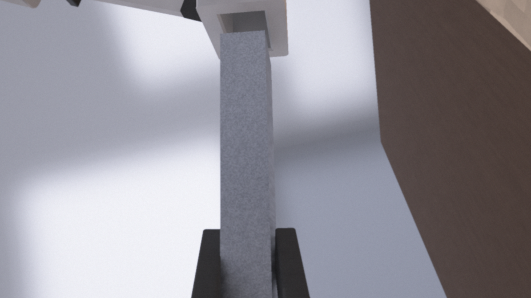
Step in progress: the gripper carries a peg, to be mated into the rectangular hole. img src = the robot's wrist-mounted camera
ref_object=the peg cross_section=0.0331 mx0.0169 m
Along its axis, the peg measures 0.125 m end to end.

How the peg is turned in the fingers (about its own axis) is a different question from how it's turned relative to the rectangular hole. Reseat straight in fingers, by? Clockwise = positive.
+7°

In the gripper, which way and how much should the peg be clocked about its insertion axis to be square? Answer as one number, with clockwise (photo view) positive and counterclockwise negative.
7°

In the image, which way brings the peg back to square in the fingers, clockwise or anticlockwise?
clockwise
